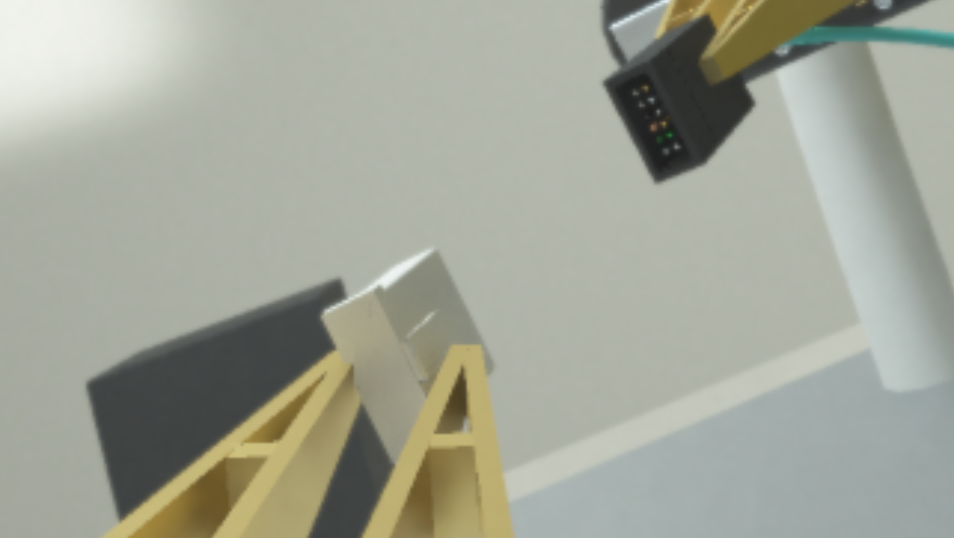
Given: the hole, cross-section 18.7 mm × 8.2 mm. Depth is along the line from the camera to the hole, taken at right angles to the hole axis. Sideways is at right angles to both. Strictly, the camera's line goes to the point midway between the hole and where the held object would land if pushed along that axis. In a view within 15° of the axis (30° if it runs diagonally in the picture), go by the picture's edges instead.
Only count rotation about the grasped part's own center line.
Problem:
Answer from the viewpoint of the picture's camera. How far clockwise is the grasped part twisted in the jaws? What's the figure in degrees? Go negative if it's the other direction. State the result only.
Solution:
-26

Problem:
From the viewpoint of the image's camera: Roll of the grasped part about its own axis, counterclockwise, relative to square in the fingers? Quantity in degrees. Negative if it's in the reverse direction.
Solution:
26

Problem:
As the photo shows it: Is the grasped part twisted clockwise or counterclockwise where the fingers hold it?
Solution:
Counterclockwise
